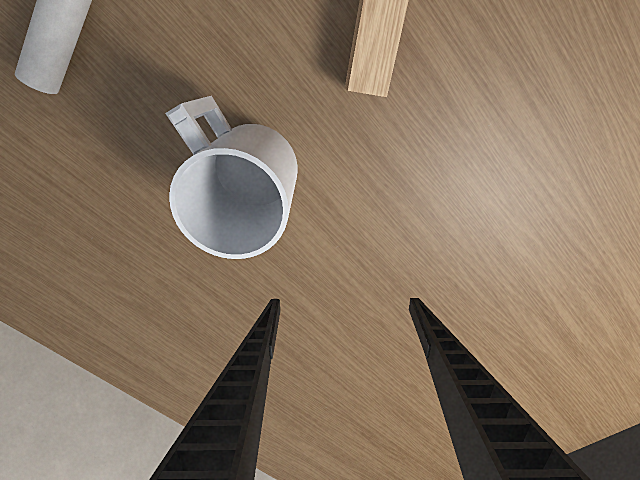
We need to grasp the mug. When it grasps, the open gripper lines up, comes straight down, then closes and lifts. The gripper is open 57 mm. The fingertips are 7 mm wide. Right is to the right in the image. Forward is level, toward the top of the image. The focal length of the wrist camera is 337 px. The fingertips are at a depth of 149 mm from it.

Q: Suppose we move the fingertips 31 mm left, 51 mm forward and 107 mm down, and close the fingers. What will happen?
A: A finger hits the mug on the way in.

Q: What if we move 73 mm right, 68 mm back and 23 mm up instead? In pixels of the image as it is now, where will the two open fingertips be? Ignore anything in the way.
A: (436, 450) and (557, 450)

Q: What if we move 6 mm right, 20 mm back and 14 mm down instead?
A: (297, 319) and (410, 318)

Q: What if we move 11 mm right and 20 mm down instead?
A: (305, 279) and (421, 278)

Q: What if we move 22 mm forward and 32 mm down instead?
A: (284, 228) and (399, 227)
